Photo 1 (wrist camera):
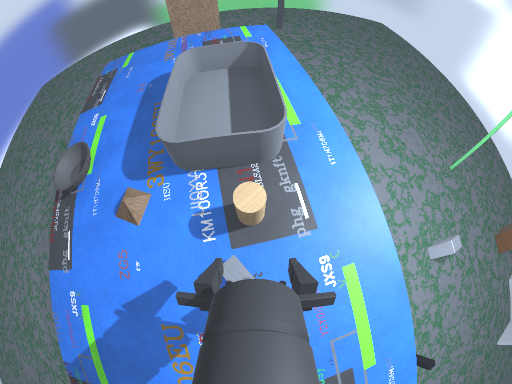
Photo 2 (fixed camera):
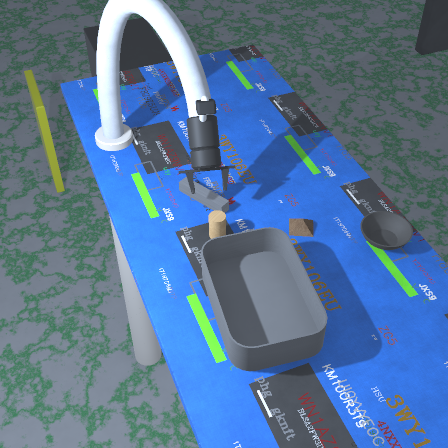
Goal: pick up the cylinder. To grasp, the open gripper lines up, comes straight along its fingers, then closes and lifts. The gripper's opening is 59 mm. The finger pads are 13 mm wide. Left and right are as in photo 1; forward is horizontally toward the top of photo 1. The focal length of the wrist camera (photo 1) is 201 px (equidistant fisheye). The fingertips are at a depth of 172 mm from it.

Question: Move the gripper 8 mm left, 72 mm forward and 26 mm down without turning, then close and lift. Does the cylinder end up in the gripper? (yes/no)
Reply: yes

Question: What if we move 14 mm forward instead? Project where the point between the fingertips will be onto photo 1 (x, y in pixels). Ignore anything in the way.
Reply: (255, 250)

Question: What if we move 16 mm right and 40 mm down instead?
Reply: (270, 267)
